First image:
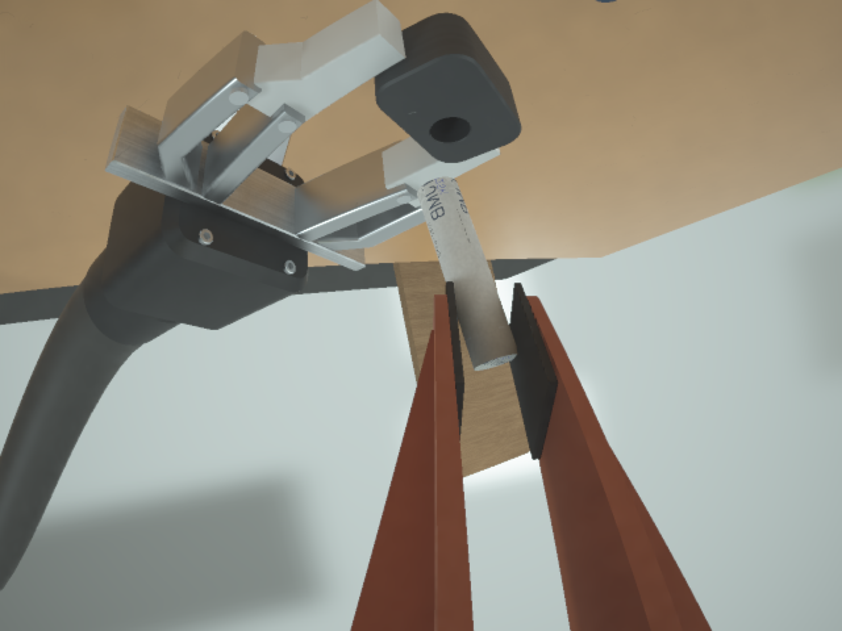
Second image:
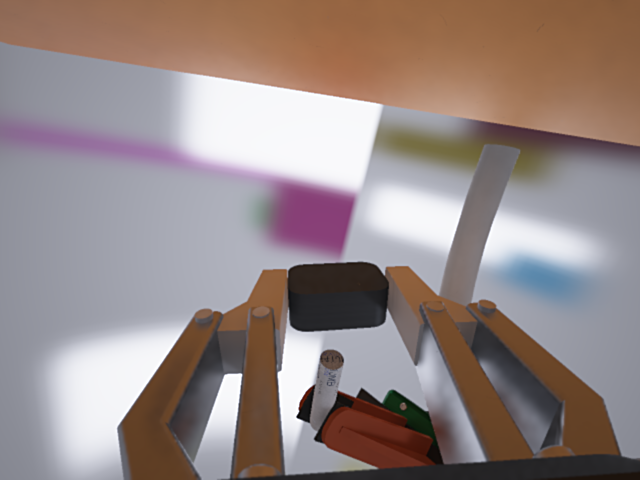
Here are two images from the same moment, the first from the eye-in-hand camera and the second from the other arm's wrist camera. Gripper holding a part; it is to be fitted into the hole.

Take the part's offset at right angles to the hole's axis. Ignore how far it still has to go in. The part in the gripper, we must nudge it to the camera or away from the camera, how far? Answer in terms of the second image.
Away from the camera, 4.6 mm.
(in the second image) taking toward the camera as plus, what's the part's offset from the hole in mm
+4.6 mm
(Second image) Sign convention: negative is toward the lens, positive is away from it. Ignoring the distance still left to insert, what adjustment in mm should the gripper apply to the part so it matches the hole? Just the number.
4.6
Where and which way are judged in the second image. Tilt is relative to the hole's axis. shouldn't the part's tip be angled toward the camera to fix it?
no
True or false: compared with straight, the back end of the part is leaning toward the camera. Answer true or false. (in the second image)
false
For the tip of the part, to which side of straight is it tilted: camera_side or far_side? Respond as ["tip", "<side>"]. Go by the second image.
["tip", "camera_side"]
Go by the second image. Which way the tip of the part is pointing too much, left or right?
It points too much to the right.
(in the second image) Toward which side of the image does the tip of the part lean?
Right
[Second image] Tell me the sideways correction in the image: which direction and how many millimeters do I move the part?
Left, 2.4 mm
